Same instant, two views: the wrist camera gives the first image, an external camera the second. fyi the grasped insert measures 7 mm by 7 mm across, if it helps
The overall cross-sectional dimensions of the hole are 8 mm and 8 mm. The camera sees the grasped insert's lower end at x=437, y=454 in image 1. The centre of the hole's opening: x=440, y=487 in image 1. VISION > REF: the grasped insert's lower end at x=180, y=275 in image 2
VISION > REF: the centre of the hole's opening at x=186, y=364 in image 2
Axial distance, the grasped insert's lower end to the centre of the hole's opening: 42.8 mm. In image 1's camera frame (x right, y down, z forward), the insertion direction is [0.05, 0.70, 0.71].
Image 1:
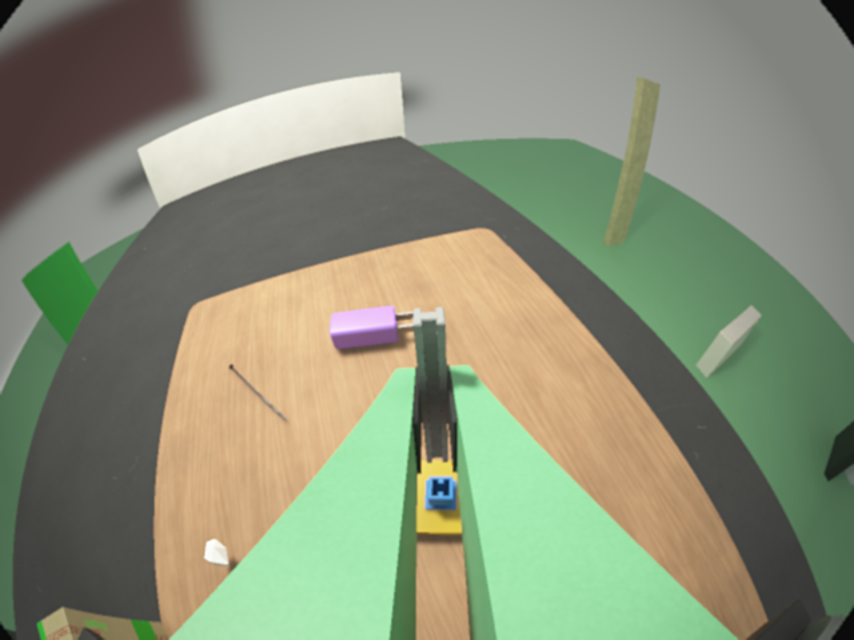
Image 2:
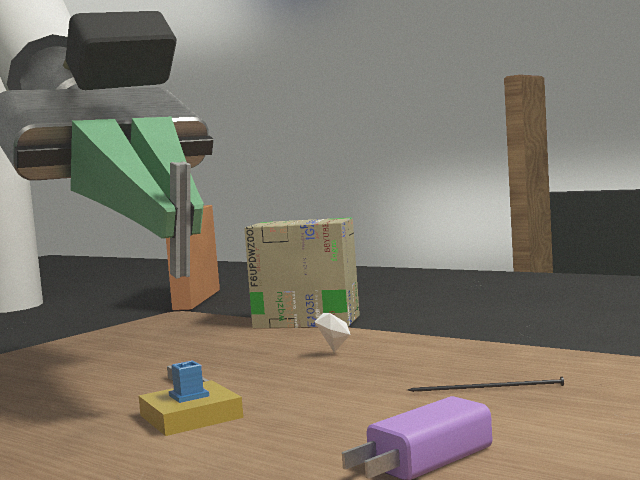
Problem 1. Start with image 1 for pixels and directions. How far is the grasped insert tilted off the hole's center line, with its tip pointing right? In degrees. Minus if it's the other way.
0.8
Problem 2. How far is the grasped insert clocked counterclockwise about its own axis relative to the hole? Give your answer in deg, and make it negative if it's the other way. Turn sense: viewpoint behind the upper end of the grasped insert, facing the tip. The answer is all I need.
3.5
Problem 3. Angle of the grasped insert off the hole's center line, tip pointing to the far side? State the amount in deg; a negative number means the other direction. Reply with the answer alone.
-12.2
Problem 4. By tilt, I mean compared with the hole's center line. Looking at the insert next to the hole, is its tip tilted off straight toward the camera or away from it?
Its tip is tilted off toward the camera.
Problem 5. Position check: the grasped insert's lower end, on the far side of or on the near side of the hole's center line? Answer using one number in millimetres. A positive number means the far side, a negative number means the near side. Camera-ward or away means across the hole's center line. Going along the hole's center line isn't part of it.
-0.2
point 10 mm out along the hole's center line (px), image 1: x=440, y=481
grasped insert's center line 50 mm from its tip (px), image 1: x=429, y=331
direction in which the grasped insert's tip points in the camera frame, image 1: [0.07, 0.83, 0.55]
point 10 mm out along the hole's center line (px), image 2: x=184, y=344
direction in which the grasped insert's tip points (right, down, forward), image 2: [-0.05, 0.96, 0.28]
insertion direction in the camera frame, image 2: [0.07, 0.99, 0.10]
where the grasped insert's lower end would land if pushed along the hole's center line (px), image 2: x=188, y=363
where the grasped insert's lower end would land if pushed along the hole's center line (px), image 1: x=438, y=487
